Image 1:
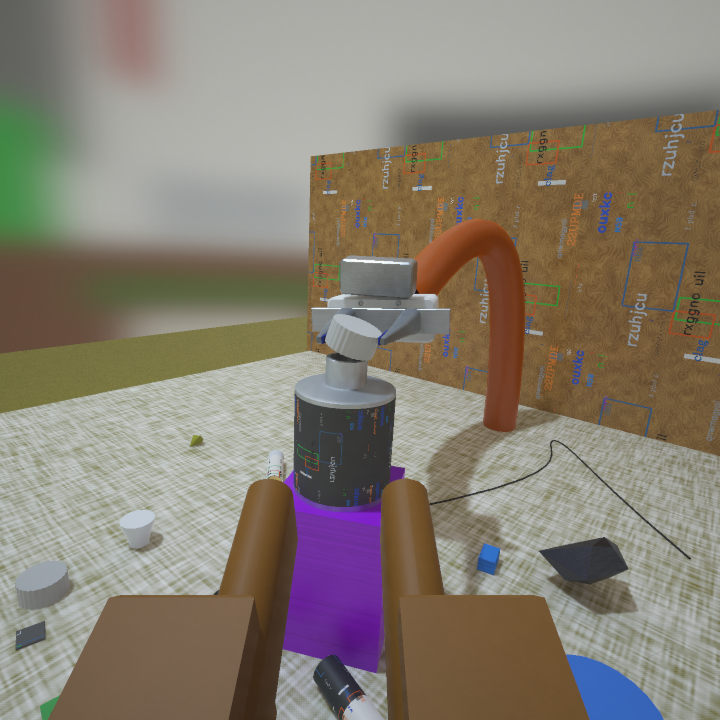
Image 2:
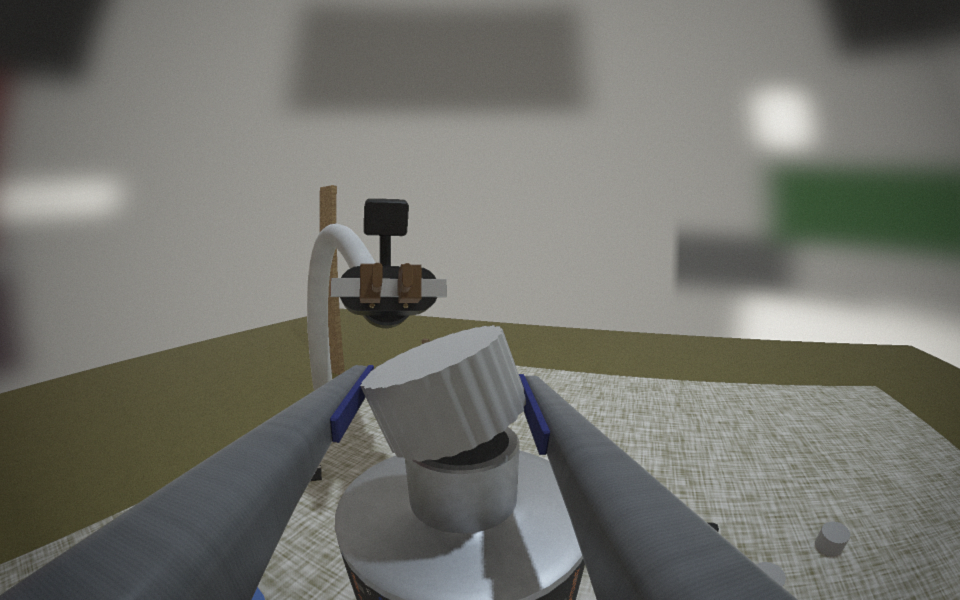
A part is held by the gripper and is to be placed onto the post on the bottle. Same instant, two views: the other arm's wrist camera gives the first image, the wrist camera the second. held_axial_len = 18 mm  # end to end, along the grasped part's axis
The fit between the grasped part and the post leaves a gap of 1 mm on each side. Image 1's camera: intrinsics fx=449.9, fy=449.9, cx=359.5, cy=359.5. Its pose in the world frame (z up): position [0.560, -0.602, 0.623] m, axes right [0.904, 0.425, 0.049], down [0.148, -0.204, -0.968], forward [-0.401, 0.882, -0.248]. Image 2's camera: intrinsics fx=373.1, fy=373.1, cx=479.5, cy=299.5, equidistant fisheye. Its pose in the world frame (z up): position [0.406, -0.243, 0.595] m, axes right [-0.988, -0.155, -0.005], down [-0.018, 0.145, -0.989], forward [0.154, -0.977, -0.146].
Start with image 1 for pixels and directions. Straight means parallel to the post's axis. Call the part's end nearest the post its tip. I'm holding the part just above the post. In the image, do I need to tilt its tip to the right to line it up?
Yes
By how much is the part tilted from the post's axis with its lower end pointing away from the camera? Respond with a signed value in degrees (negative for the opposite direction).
+7.7
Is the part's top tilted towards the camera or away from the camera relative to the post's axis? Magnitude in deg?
towards, 7.7°
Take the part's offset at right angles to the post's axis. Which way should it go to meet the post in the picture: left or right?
Left
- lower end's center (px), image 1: (348, 348)
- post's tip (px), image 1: (347, 356)
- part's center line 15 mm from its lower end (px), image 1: (356, 329)
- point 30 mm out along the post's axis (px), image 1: (348, 314)
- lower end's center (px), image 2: (457, 419)
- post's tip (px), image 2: (461, 439)
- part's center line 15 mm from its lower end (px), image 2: (434, 365)
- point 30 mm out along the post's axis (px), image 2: (458, 325)
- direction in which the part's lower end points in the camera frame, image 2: [0.34, 0.93, 0.11]
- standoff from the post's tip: 6.2 mm
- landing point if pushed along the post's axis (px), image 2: (457, 441)
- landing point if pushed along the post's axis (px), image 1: (348, 356)
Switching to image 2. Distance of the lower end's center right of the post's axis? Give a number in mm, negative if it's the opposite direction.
-0.9
